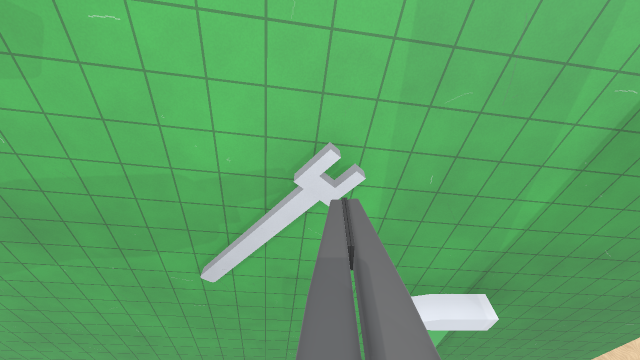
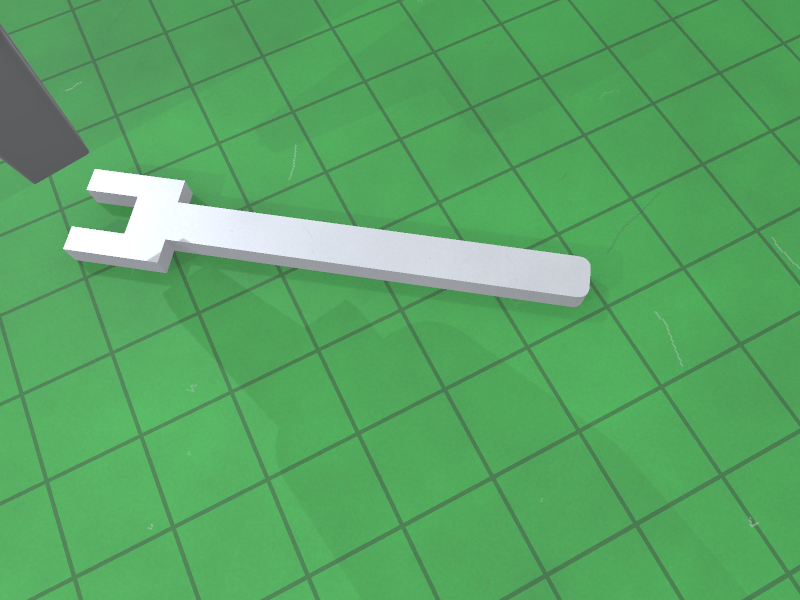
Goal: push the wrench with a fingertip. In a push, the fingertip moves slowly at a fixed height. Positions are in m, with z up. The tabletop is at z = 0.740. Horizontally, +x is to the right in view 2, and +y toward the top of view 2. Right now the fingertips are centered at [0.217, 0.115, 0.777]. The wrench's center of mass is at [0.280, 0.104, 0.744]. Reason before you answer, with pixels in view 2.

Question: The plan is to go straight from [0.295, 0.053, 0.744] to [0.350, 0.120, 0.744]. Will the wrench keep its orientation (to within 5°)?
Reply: Center of mass: [304, 244]
Path: [347, 407] to [529, 194]
Looking along the push, its line passes 0.044 m right of the center of mass.
Pushing on the right turns it counterclockwise.
Answer: No.
